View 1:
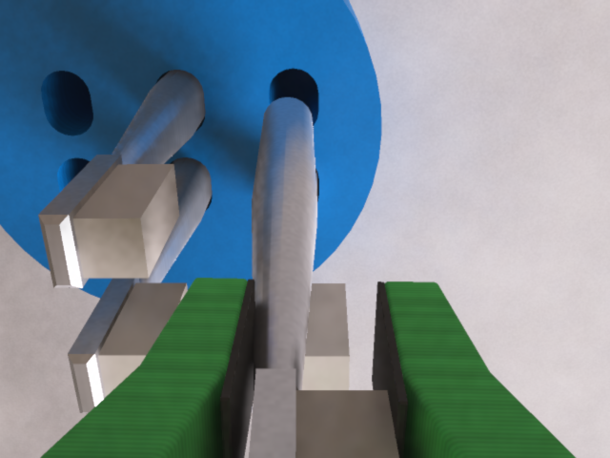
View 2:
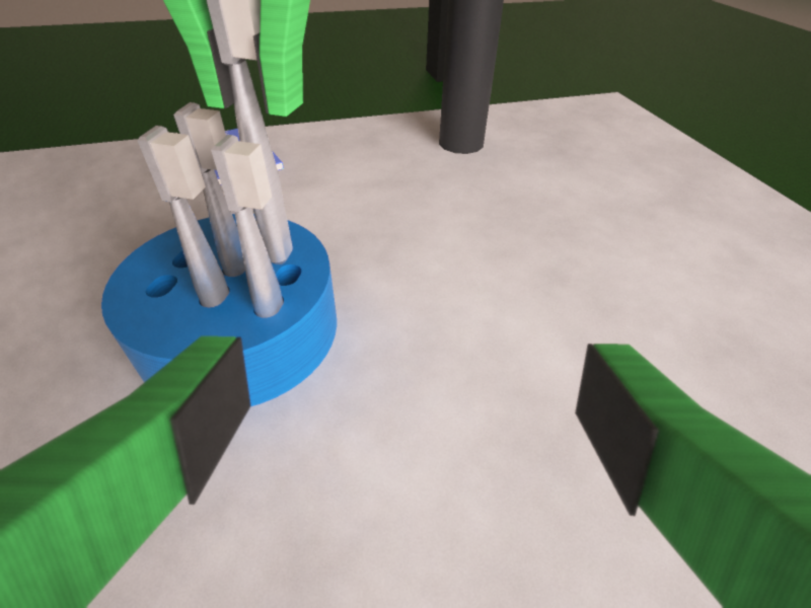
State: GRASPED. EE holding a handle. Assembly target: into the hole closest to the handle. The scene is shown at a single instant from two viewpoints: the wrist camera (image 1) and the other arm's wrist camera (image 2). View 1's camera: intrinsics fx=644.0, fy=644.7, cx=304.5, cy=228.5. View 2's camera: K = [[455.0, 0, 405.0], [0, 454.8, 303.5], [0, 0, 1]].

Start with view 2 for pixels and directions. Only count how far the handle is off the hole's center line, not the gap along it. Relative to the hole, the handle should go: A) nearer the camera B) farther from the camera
B
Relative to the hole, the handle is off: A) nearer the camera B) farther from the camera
A
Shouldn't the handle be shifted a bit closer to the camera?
No
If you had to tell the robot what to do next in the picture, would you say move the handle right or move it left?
I'd say move it right.
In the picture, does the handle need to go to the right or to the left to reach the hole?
It needs to go to the right.
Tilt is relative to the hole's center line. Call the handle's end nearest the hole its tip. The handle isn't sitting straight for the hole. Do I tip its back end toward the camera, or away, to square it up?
Away
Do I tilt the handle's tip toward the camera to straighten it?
Yes.
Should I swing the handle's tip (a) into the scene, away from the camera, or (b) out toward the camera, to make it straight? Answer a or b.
b
